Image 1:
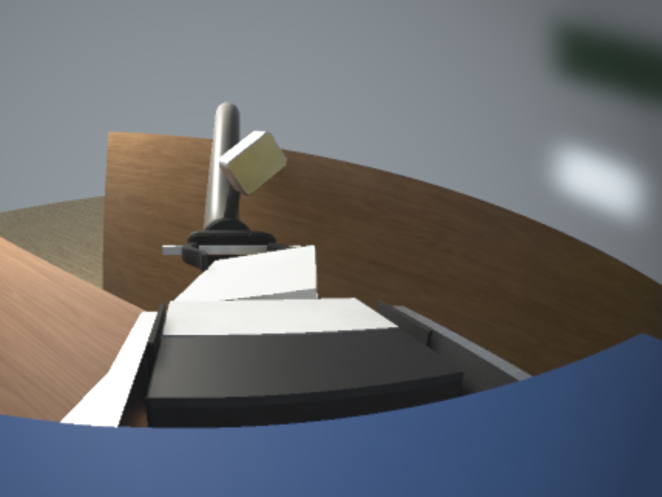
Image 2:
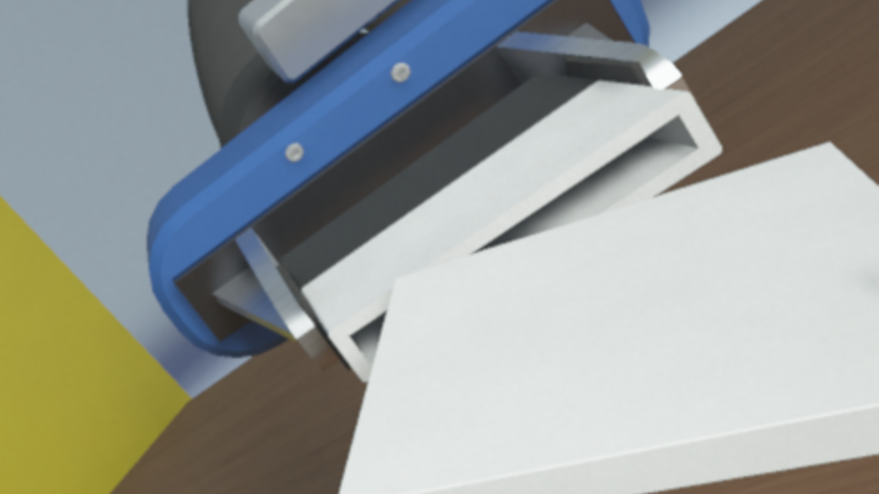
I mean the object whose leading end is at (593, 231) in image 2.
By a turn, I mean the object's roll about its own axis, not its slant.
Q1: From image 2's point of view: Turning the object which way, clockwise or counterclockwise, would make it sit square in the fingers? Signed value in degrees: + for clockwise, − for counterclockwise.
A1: -14

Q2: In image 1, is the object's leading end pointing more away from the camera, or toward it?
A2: toward
